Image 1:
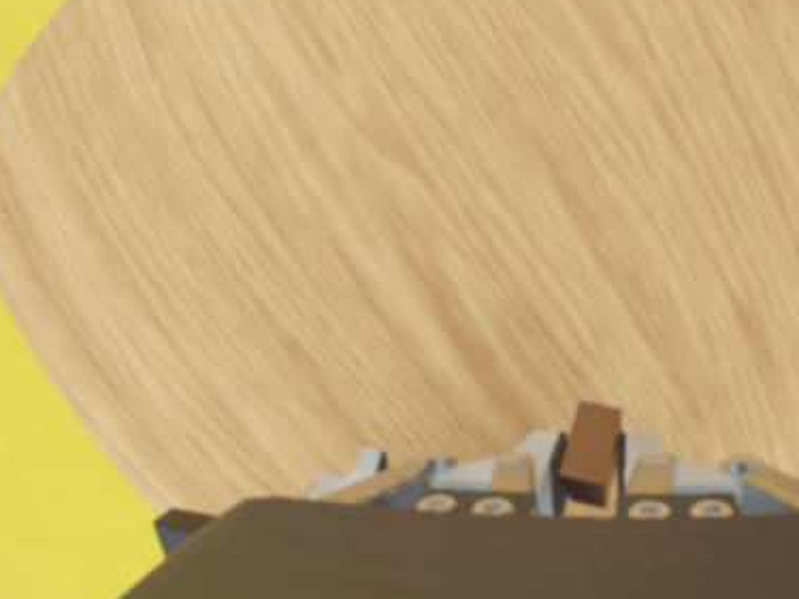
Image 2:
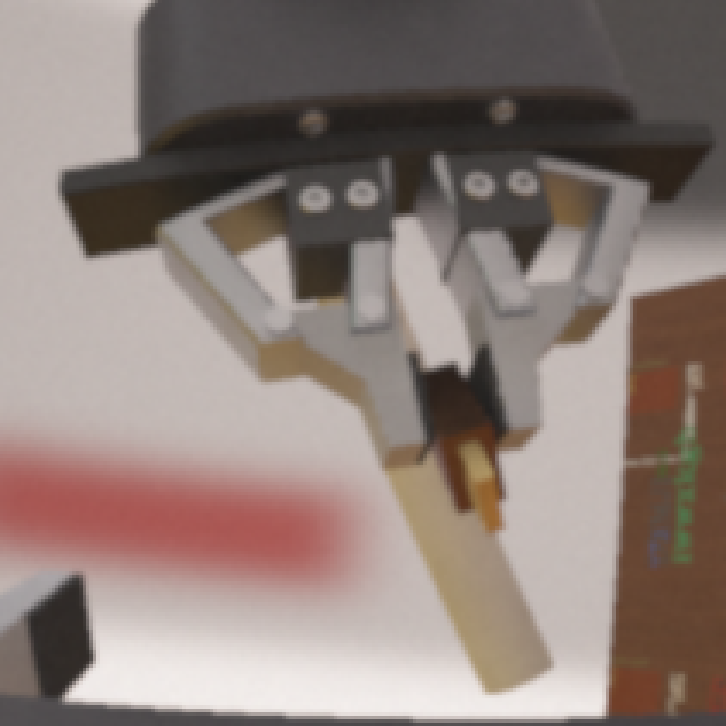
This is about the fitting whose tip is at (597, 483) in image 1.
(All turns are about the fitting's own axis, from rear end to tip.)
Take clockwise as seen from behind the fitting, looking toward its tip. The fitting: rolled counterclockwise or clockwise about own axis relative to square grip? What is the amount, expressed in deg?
clockwise, 11.7°
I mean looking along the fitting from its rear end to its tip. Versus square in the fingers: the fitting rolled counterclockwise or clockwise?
clockwise
